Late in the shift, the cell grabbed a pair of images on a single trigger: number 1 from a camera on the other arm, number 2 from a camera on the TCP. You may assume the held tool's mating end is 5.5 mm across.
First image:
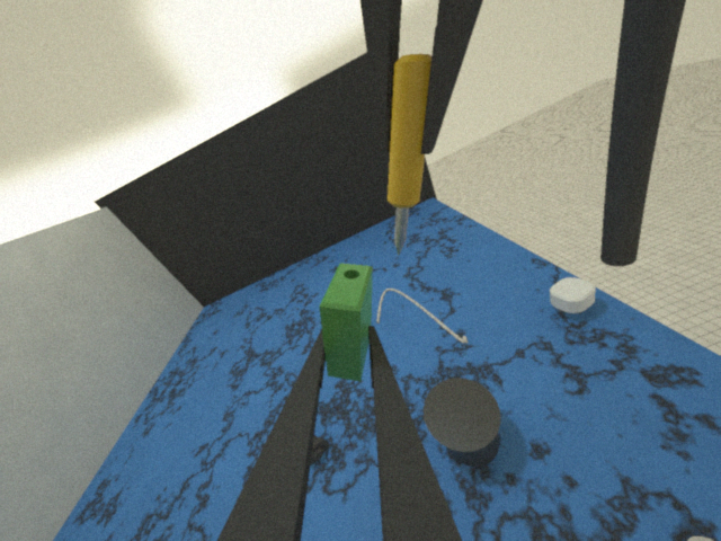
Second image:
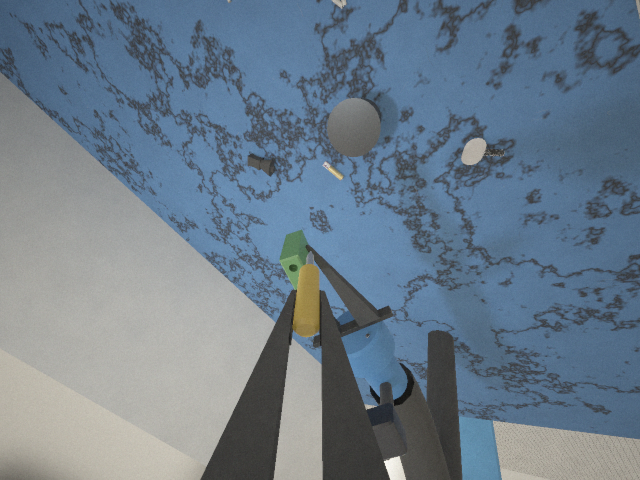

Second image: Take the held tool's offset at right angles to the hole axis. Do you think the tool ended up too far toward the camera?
Yes
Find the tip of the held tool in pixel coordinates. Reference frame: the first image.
(398, 254)
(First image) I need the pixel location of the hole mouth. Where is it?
(351, 274)
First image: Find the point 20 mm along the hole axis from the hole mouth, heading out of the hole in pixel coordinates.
(350, 236)
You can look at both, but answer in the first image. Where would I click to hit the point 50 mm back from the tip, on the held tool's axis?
(408, 143)
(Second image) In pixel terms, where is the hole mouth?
(293, 268)
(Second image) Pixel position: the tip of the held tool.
(310, 251)
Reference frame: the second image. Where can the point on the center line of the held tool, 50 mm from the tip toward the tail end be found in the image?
(308, 294)
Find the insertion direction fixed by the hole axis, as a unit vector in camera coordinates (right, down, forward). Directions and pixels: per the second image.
[0.01, -0.49, 0.87]
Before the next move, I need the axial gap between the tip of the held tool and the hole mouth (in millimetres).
5 mm
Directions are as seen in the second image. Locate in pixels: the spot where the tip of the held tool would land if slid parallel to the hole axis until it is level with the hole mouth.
(311, 247)
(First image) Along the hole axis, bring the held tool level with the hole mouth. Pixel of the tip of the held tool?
(397, 263)
